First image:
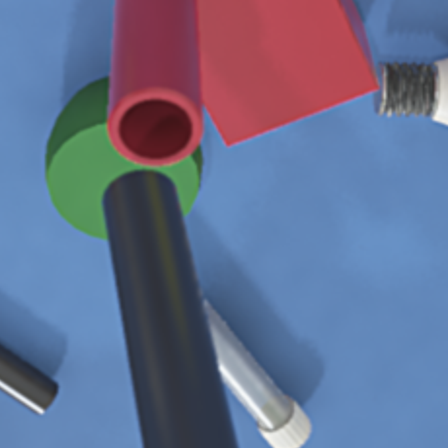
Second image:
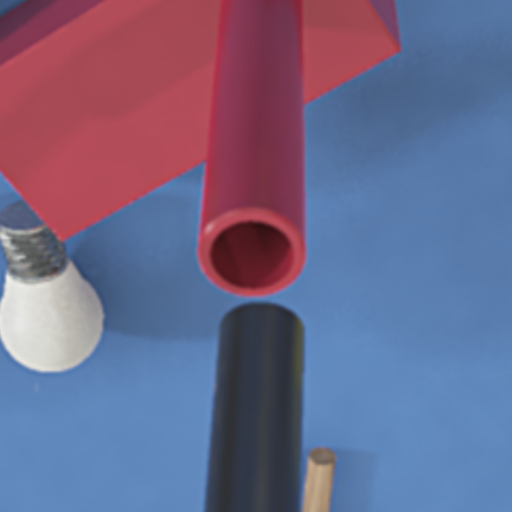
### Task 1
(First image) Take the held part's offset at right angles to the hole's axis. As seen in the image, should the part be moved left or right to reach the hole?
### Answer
Right
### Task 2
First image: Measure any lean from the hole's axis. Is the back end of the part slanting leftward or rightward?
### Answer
It slants rightward.
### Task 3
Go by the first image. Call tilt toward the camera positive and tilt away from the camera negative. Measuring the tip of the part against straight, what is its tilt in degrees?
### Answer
+2.4°
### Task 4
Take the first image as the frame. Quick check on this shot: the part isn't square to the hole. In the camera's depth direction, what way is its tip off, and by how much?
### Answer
Toward the camera, 2.4°
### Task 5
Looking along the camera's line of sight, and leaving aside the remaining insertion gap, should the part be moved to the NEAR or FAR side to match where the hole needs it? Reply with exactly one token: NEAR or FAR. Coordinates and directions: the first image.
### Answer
FAR
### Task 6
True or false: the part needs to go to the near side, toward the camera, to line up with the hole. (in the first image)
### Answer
False
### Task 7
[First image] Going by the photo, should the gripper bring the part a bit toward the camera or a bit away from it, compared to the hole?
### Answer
A bit away from the camera, 1.7 mm.
